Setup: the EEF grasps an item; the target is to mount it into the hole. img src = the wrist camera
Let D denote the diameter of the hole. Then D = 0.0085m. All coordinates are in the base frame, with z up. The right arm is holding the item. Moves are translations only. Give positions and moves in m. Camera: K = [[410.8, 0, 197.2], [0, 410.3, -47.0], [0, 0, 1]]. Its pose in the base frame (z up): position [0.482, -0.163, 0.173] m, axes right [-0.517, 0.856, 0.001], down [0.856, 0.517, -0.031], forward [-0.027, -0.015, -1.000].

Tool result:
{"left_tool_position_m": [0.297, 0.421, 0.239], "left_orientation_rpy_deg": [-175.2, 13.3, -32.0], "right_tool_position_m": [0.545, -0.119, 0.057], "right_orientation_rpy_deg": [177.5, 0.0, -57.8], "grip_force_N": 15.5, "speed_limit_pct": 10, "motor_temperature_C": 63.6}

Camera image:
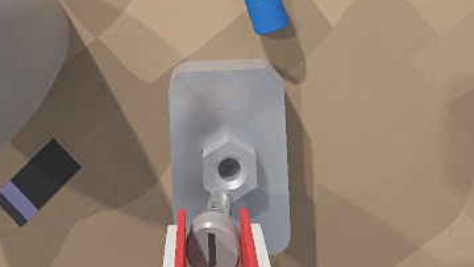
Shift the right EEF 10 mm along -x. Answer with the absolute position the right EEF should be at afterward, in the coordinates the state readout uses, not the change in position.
[0.535, -0.119, 0.057]
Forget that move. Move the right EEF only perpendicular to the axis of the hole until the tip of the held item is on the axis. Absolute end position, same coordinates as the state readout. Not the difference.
[0.541, -0.117, 0.057]
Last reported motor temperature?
63.6 C
